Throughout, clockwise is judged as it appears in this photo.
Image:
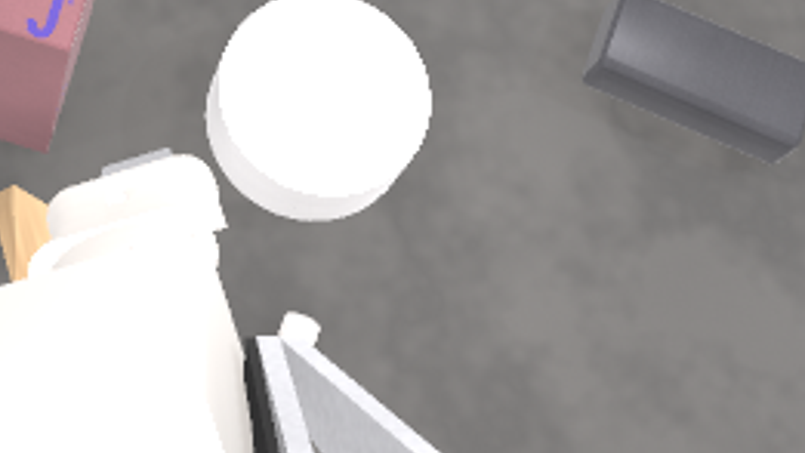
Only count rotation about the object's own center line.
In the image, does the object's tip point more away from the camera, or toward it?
Away

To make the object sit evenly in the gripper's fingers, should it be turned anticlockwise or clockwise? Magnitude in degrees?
18° clockwise
